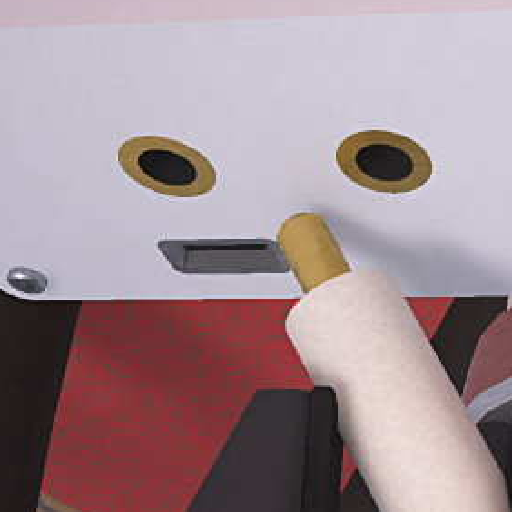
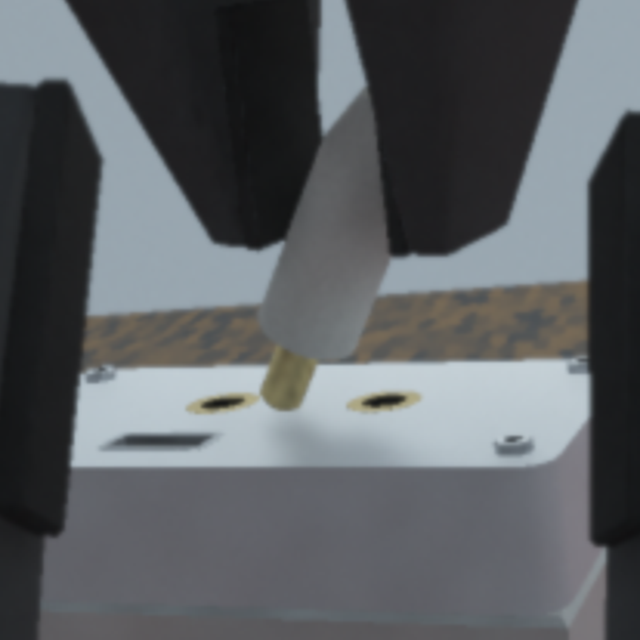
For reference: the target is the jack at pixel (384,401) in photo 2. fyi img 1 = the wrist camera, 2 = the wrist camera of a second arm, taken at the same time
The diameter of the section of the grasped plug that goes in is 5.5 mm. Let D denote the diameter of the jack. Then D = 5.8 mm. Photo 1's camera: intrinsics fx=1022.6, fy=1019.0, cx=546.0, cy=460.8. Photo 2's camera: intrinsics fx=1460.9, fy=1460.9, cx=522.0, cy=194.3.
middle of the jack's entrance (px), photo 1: (384, 162)
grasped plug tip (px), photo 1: (297, 224)
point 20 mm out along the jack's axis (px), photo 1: (362, 336)
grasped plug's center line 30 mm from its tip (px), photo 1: (423, 459)
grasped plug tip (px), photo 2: (279, 401)
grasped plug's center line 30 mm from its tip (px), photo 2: (359, 196)
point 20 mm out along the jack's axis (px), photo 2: (368, 245)
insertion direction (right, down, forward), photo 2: [0.09, 0.99, 0.13]
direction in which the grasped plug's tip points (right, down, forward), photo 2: [-0.37, 0.85, 0.38]
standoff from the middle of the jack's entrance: 2.2 mm
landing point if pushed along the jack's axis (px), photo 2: (281, 418)
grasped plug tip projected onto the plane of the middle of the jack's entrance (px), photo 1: (299, 208)

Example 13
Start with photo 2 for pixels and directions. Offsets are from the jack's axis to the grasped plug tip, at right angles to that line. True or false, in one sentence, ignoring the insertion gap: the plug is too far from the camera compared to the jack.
False, it is not too far from the camera.

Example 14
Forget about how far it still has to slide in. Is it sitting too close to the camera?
Yes

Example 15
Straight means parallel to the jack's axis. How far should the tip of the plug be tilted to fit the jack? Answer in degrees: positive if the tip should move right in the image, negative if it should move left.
+23.9°

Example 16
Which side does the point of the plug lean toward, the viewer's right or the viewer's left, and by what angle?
The viewer's left, 23.9°

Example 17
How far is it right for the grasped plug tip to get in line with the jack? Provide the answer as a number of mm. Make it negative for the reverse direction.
13.0

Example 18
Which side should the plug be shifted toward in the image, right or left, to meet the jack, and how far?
Right, 13.0 mm

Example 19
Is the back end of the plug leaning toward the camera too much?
Yes

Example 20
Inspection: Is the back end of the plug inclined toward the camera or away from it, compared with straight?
The back end is inclined 21.3° toward the camera.

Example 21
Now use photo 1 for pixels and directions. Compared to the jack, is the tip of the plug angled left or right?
Left.

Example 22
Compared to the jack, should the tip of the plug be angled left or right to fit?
Right.
